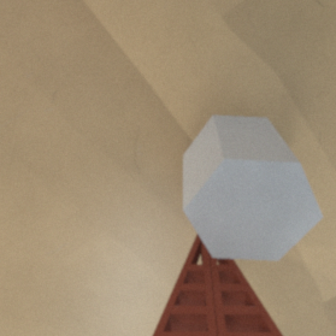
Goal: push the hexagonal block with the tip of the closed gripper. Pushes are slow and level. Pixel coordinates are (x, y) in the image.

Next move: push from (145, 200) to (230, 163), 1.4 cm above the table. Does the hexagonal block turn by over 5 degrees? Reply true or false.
true

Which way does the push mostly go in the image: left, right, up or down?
right
